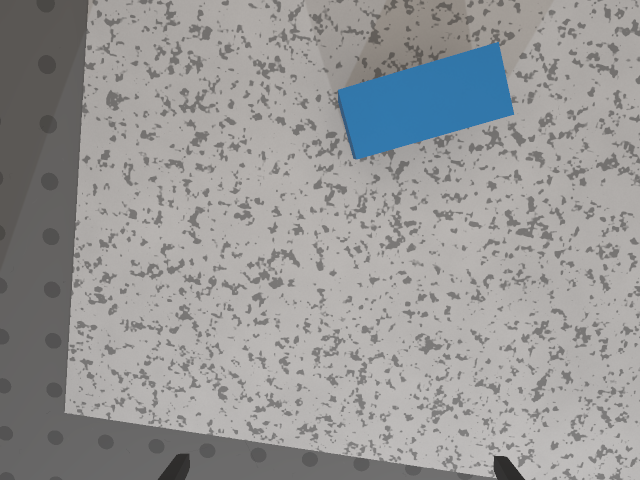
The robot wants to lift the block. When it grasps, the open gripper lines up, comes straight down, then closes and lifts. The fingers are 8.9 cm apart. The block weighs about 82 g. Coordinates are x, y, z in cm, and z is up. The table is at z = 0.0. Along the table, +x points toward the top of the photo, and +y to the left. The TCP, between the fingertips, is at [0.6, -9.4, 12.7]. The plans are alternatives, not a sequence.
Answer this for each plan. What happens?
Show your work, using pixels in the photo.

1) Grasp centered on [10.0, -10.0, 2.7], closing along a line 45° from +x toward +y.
Open fingertips: [284, 72] and [419, 212]
Their height above the table: 2.7 cm
Way in: clear.
The fingers overlap it by 1.8 cm from their tips.
They meet a corner or a slope.
That's too steep for friction to hold.
Answer: It slips out as the fingers close.

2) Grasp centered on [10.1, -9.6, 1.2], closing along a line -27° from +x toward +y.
Open fingertips: [302, 222] and [385, 56]
Their height above the table: 1.2 cm
Way in: clear.
The fingers overlap it by 3.3 cm from their tips.
They meet a corner or a slope.
That's too steep for friction to hold.
Answer: It slips out as the fingers close.

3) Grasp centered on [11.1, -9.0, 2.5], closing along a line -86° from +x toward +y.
Open fingertips: [234, 126] and [427, 111]
Their height above the table: 2.5 cm
Way in: a finger hits the block at [442, 102].
Answer: A finger hits the block on the way in.

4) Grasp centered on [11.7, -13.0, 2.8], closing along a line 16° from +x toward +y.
Open fingertips: [394, 4] and [443, 199]
Their height above the table: 2.8 cm
Way in: clear.
The fingers overlap it by 1.7 cm from their tips.
Width at the pads: 2.9 cm
Once gripped, the pads press on it head-on.
Weight: about 82 g
Center of mass: [417, 107], 0.1 cm horizontally from the middle of where it's gripped
The pads can hold that.
Answer: It's held firmly, and lifts cleanly.

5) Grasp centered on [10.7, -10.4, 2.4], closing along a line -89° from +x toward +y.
Open fingertips: [266, 130] and [458, 127]
Their height above the table: 2.4 cm
Way in: a finger hits the block at [477, 119].
Answer: A finger hits the block on the way in.
